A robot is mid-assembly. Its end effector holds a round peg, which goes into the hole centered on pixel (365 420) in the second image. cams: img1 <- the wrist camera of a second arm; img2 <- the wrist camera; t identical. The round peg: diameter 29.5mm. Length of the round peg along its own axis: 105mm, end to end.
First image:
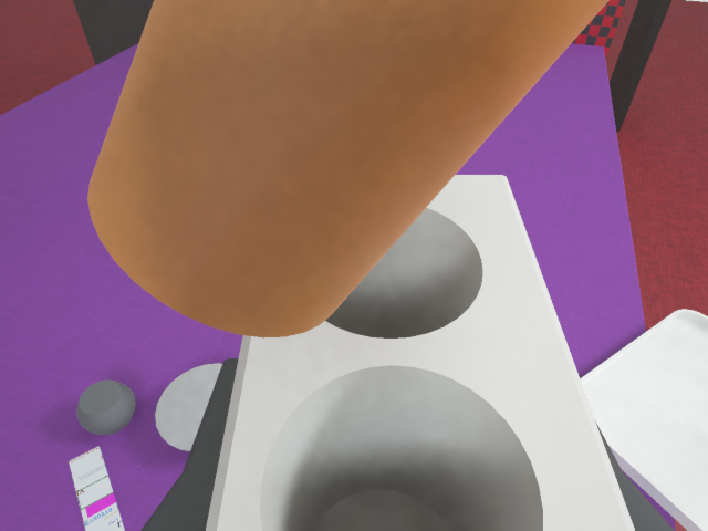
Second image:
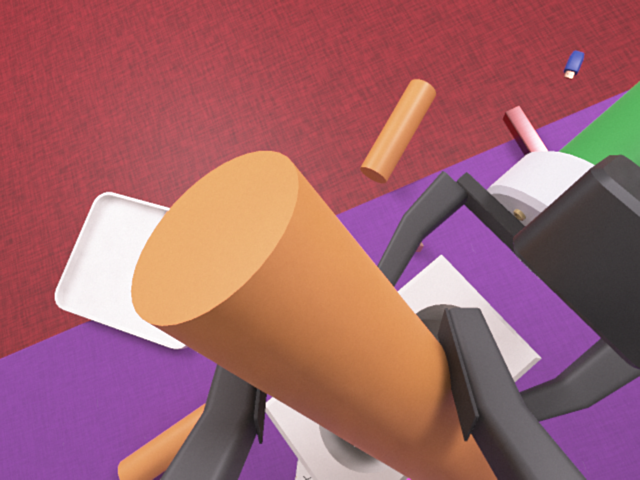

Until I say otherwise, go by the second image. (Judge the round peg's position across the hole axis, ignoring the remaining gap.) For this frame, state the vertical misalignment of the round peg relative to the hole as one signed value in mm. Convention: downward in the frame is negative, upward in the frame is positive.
-3.4 mm
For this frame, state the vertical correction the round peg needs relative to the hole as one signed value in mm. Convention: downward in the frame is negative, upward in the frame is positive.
+3.4 mm
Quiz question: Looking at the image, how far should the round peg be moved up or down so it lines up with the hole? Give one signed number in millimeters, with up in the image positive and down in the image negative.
+3.4 mm
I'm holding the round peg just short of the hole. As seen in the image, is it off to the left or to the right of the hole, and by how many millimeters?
To the right, 26.1 mm
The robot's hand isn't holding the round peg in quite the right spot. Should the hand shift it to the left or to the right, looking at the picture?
It should shift it to the left.
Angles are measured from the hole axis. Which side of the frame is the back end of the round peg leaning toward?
Left
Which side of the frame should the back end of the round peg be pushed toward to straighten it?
Right
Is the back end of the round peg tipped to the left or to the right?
left
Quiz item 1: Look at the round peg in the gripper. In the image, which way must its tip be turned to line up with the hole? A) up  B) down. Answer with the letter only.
A
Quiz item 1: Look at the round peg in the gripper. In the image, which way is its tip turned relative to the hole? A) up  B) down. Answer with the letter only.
B
